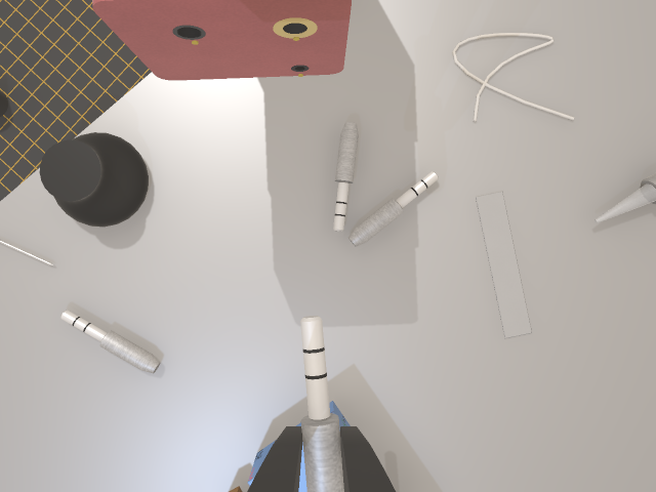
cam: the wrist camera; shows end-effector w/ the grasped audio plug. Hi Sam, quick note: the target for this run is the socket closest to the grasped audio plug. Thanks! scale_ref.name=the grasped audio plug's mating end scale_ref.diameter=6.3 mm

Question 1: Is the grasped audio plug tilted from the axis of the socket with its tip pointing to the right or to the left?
left
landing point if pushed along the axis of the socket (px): (299, 28)
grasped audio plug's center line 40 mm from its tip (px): (322, 453)
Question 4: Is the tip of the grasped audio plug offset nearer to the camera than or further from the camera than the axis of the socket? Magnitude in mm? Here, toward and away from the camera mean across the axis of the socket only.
nearer, 0.1 mm
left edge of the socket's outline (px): (283, 28)
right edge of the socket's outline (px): (307, 28)
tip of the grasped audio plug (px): (310, 316)
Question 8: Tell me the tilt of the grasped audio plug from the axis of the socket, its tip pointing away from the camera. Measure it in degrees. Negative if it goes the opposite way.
0
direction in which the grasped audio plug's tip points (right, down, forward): [-0.09, -1.00, 0.00]
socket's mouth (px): (295, 28)
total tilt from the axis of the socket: 3 deg
